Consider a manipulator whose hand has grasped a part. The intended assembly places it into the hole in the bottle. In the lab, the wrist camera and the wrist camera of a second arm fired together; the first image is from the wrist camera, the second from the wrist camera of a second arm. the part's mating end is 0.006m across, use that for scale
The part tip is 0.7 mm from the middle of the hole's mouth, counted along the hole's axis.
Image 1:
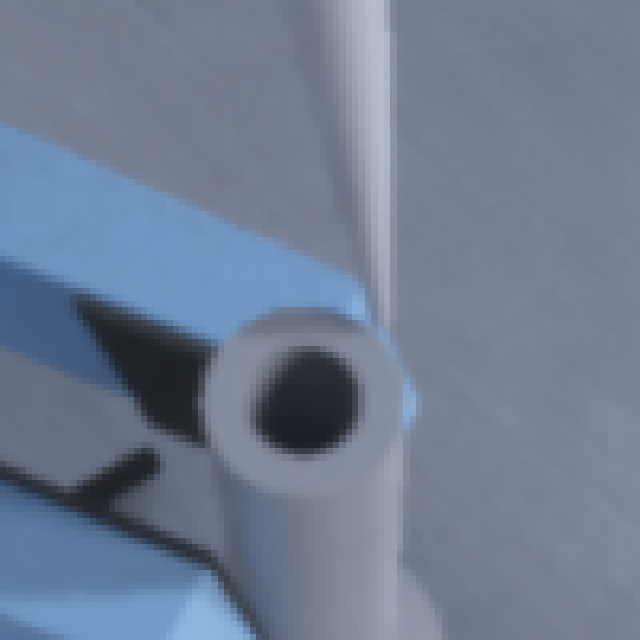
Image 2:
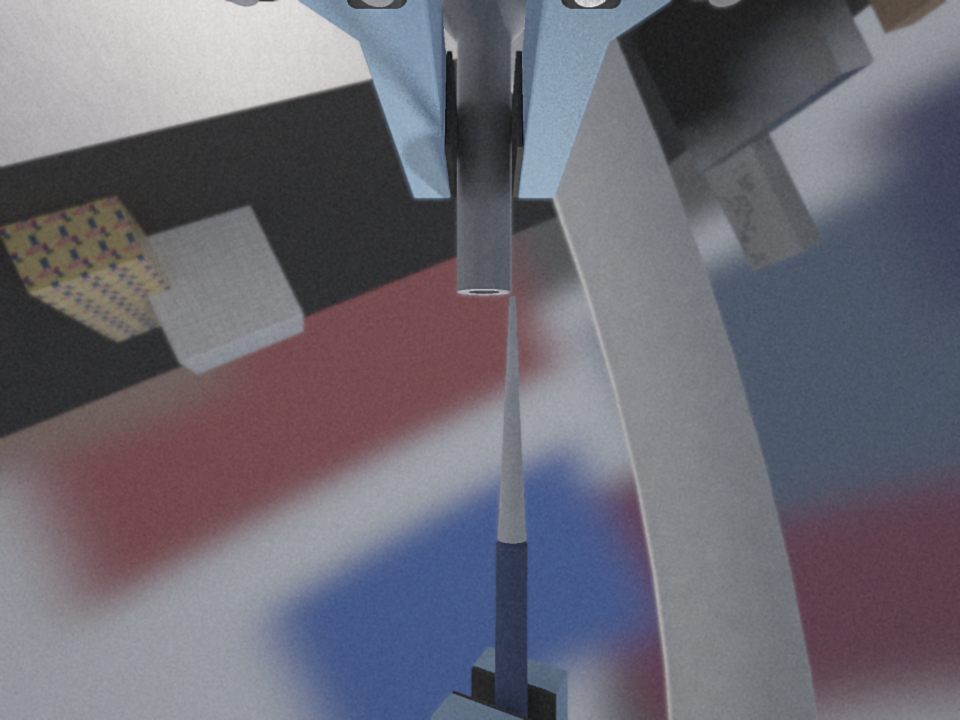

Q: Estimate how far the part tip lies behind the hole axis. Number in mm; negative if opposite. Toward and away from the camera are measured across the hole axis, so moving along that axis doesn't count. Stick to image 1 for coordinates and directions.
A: 5
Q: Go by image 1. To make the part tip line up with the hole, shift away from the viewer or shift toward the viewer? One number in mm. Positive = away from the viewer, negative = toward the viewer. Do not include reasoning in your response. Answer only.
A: -5
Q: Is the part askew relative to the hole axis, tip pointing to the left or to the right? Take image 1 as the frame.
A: right
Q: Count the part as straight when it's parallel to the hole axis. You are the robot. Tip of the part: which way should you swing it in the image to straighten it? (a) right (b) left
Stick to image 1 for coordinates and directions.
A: b
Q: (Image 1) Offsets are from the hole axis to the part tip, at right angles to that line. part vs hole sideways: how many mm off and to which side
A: 4 mm, right
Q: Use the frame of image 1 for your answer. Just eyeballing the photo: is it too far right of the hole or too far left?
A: It's too far right.
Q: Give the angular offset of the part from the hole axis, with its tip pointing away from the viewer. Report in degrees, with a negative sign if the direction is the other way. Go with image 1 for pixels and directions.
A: -1
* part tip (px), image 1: (380, 319)
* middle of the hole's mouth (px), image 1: (303, 400)
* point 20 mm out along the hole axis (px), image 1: (298, 274)
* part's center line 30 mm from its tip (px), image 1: (348, 92)
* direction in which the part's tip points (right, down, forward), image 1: [0.08, 0.28, 0.96]
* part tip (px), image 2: (512, 296)
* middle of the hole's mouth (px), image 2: (484, 292)
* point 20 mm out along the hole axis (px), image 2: (484, 385)
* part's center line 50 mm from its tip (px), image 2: (511, 530)
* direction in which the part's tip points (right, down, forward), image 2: [0.01, -1.00, 0.06]
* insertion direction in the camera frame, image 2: [0.00, -1.00, -0.01]
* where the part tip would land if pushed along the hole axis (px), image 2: (512, 293)
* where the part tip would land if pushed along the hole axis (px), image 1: (380, 323)
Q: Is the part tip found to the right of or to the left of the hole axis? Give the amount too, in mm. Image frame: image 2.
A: right, 6 mm
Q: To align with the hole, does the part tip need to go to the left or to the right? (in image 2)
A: left
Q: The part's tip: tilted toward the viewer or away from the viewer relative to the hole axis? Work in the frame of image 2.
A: away
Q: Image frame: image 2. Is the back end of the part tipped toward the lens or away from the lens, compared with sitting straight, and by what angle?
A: Toward the lens, 4°
